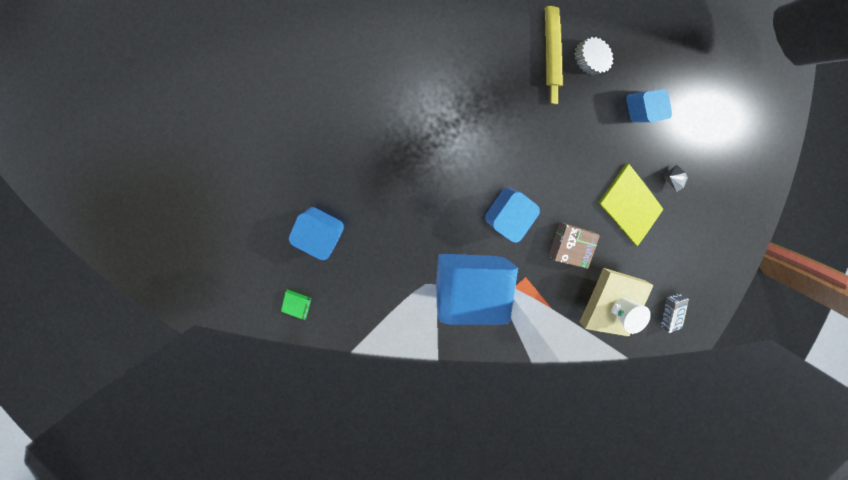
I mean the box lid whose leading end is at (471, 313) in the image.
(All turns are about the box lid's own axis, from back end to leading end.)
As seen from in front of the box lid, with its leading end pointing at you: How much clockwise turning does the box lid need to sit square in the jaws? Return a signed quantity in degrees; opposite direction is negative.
-7

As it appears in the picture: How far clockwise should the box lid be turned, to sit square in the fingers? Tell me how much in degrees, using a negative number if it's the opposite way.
7

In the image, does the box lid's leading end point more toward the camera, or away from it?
away
